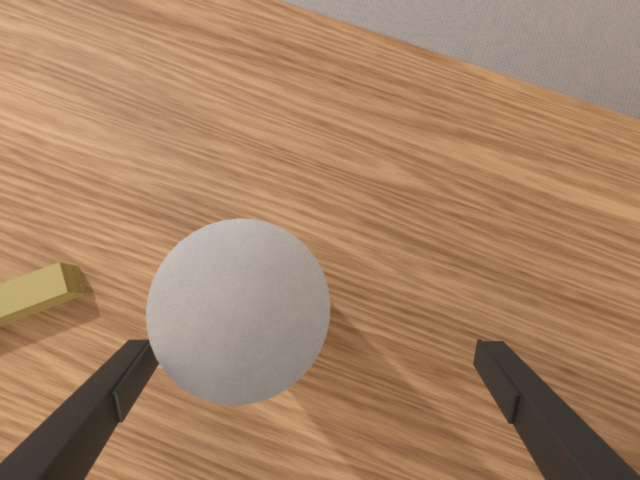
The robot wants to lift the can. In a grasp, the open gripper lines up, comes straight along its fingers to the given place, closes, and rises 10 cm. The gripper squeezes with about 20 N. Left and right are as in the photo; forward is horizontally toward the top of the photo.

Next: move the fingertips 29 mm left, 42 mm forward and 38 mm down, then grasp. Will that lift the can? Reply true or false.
true

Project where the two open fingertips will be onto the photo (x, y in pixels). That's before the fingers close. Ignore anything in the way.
(133, 239) and (361, 240)

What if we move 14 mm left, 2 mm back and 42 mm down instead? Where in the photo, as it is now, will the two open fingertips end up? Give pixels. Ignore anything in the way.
(164, 346) and (399, 348)

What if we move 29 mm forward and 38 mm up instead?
(97, 227) and (534, 230)

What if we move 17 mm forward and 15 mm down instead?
(178, 297) and (452, 298)

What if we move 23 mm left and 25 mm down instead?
(123, 344) and (385, 345)

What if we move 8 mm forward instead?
(158, 321) and (471, 323)

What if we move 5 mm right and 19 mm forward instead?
(179, 288) and (486, 289)
